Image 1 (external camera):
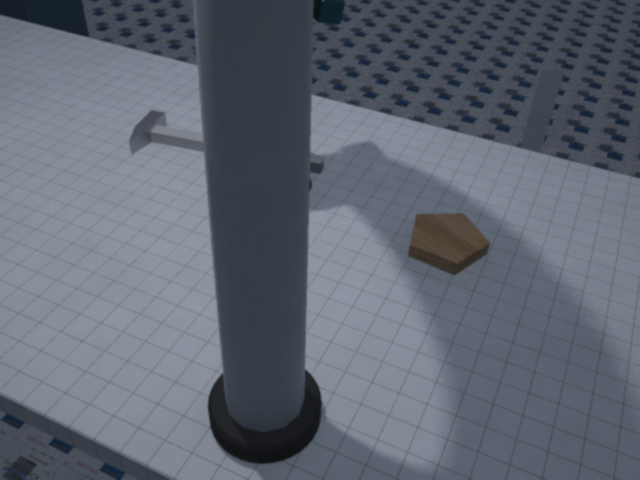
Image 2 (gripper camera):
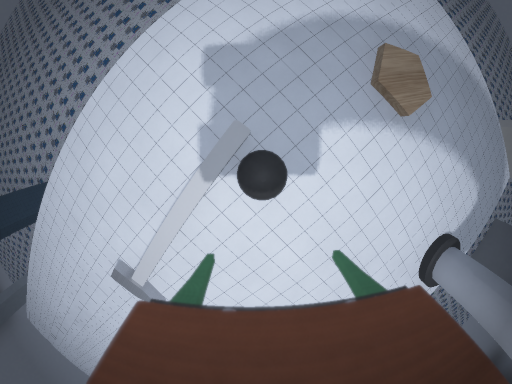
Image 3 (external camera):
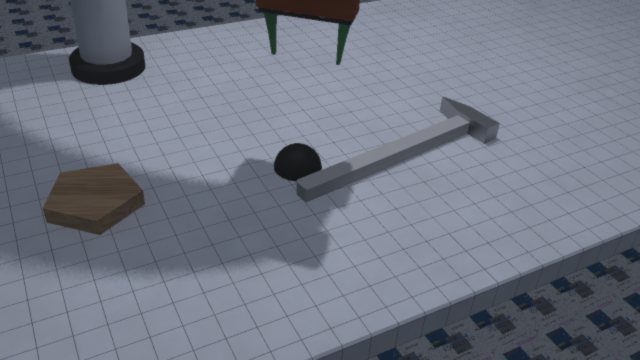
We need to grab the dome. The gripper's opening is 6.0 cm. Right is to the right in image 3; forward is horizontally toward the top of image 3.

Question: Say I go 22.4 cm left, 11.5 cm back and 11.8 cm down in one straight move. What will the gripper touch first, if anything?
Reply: The pentagonal block
